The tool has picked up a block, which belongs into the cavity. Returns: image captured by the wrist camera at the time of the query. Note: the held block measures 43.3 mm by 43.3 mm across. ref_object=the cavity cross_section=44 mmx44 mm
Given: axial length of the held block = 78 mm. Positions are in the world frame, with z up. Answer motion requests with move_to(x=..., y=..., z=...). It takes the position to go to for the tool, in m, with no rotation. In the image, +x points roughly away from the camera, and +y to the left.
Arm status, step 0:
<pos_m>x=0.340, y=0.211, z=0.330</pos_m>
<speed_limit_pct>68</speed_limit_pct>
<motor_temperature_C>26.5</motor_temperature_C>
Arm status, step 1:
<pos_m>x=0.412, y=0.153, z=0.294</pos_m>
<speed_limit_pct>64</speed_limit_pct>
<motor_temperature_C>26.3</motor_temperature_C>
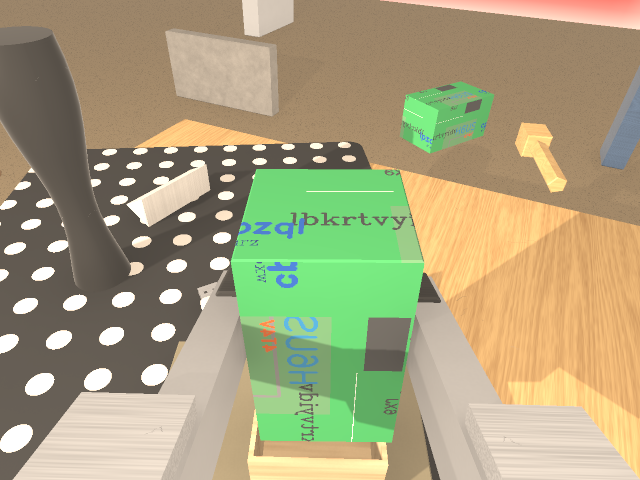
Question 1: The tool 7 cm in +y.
move_to(x=0.412, y=0.223, z=0.294)
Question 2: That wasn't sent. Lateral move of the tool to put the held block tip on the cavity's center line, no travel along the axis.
move_to(x=0.411, y=0.155, z=0.294)
